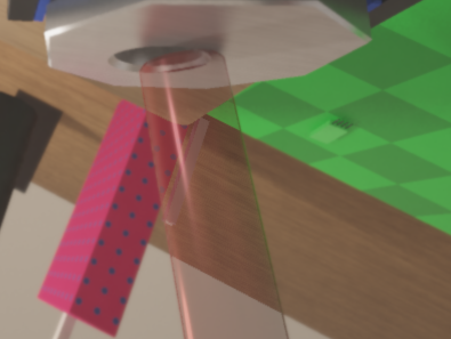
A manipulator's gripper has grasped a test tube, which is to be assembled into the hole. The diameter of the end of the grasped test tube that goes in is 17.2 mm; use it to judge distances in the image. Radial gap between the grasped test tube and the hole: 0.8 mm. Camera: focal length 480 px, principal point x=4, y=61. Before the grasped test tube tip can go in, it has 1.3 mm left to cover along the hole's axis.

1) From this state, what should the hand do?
Tilt the test tube's rear end 8° left, pivoting on its tip. Shift the test tube 4 mm left and 3 mm away from the camera. Then slide it straight in.
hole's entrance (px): x=158, y=60
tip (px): x=180, y=61
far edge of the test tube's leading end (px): x=179, y=71
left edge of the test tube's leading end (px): x=142, y=67
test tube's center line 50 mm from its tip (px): x=232, y=328
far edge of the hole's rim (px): x=159, y=71
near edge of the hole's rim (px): x=156, y=48
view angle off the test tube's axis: 75°
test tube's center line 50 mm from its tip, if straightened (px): x=189, y=325
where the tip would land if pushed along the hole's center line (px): x=179, y=56
